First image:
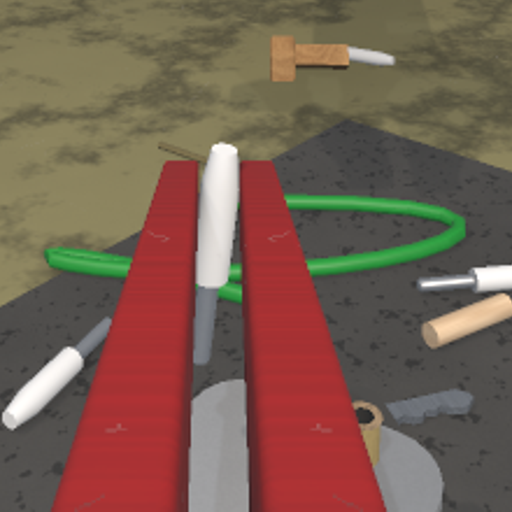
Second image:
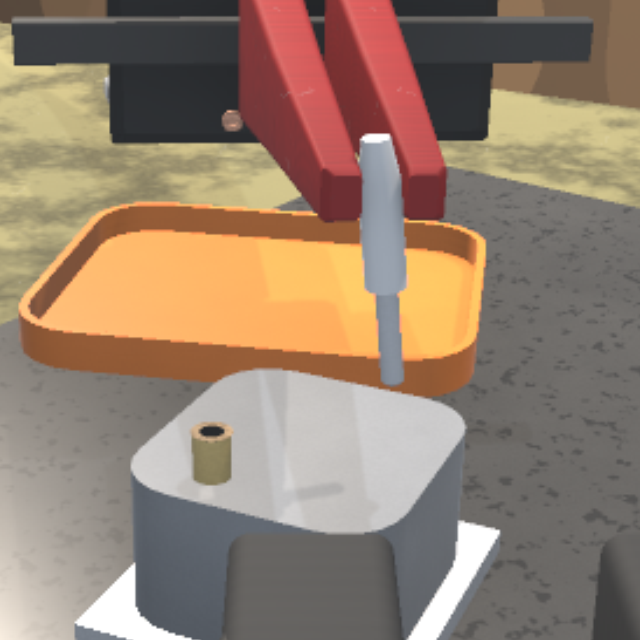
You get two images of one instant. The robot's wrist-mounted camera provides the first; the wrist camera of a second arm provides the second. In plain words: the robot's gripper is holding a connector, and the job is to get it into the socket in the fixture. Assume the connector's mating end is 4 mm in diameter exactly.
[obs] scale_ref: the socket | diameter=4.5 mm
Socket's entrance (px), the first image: [362, 416]
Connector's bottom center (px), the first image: [199, 360]
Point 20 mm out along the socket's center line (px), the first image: [366, 323]
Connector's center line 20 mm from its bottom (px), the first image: [210, 266]
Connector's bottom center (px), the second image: [392, 382]
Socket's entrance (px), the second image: [211, 431]
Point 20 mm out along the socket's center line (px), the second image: [211, 326]
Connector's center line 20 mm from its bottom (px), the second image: [385, 275]
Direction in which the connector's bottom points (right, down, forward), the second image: [0.09, 0.90, 0.42]
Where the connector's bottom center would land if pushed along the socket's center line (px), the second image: [390, 433]
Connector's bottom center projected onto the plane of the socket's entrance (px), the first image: [199, 404]

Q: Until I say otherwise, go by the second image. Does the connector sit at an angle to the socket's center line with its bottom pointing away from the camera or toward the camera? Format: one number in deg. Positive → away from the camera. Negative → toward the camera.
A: 0.9

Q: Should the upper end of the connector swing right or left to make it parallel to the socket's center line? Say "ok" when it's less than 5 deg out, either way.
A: Right

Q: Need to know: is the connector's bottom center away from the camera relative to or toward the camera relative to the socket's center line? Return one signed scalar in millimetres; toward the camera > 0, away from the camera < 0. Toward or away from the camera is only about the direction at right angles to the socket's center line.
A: -1

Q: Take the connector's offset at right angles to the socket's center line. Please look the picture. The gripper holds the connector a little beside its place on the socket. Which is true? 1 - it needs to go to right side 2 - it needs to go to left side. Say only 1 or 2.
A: 2

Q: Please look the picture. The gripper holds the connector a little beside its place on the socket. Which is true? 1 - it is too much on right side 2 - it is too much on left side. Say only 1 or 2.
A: 1

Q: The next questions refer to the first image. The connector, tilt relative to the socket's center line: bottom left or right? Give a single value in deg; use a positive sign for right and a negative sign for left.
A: -6.3

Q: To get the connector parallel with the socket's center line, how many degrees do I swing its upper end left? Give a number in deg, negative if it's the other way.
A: 6.3

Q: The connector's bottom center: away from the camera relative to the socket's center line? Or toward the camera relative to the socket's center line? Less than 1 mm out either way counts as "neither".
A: neither
